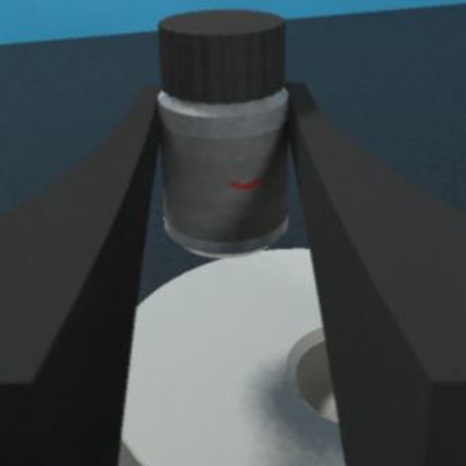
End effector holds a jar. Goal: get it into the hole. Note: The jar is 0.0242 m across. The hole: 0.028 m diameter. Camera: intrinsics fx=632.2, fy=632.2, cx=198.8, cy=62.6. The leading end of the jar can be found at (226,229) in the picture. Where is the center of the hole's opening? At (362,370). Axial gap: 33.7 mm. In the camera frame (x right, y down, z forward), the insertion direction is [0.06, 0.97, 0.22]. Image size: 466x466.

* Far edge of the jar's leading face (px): (230,205)
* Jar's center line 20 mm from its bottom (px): (223,135)
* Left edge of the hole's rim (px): (295,368)
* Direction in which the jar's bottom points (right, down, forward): [0.03, 0.96, 0.26]
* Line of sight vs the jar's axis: 60 degrees
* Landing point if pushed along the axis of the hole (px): (235,377)

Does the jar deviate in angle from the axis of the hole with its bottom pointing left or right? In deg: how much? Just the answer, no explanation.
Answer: 2 degrees left

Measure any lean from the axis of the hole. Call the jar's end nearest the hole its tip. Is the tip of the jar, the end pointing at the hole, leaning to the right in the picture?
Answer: No

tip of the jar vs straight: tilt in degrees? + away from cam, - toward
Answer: +3°

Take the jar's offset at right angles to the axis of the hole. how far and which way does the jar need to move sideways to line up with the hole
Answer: 26.5 mm right

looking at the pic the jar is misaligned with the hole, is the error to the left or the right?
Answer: to the left
